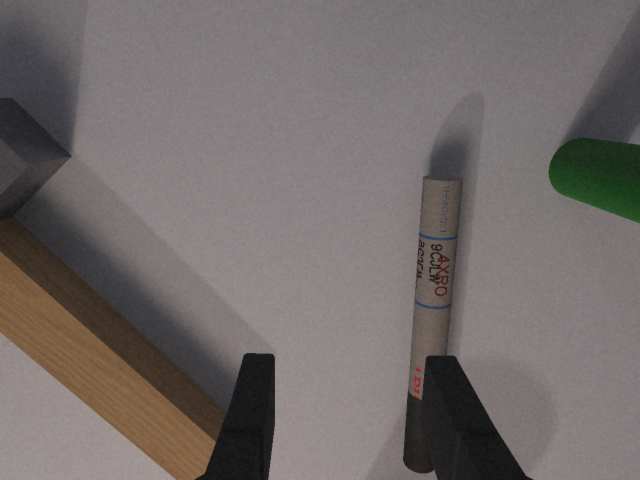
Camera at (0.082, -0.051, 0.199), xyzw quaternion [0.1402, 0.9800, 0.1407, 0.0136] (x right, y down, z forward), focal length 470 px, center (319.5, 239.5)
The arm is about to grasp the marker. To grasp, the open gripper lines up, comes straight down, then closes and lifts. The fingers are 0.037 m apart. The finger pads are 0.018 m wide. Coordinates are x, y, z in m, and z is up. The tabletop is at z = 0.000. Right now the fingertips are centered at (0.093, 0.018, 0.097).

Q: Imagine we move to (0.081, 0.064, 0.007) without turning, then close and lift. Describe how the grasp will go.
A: A finger hits the marker on the way in.

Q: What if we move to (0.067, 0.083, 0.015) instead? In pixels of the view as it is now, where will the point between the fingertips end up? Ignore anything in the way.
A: (429, 389)

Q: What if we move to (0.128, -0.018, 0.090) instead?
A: (172, 291)

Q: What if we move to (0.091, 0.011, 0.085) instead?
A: (346, 342)

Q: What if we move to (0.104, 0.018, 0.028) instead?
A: (310, 295)

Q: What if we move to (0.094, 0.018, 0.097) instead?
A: (346, 391)

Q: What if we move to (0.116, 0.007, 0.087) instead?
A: (252, 358)

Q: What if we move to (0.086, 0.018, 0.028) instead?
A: (352, 282)

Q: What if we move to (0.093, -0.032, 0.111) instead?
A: (286, 219)
